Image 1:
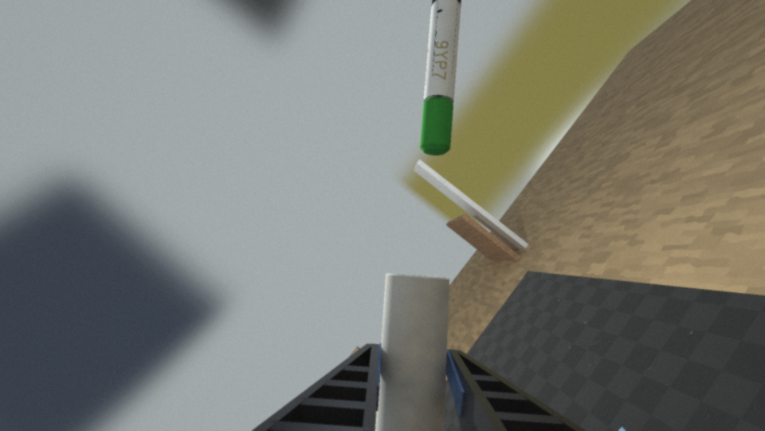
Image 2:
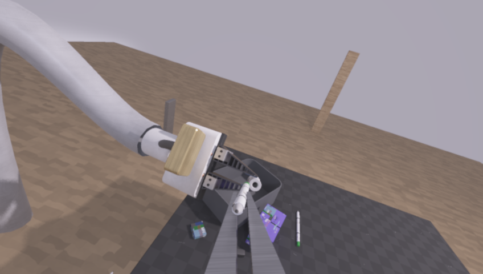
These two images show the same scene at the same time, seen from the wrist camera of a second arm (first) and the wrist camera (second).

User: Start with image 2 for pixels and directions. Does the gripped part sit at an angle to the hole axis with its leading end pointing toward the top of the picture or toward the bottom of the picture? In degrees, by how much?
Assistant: 0°
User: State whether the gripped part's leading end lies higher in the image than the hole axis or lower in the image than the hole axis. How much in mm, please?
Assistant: 3 mm higher
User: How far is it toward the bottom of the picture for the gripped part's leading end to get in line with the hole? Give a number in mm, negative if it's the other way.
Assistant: 3
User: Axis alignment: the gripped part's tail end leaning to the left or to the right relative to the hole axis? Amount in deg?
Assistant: 3° left
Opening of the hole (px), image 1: (417, 275)
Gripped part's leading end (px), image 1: (434, 152)
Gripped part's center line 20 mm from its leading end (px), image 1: (440, 74)
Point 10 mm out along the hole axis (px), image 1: (419, 237)
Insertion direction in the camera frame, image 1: [-0.07, 0.99, -0.15]
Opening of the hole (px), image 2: (255, 185)
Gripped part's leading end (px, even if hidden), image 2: (246, 185)
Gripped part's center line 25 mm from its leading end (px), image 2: (245, 187)
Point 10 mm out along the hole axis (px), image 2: (255, 185)
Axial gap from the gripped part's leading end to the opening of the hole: 30 mm
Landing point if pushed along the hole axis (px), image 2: (246, 182)
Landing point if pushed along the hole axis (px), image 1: (428, 276)
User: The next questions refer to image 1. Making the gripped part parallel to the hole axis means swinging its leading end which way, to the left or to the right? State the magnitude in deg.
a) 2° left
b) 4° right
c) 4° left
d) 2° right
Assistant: d
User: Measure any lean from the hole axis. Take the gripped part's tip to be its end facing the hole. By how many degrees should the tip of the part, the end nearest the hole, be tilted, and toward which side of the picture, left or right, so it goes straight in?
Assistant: 2° to the right
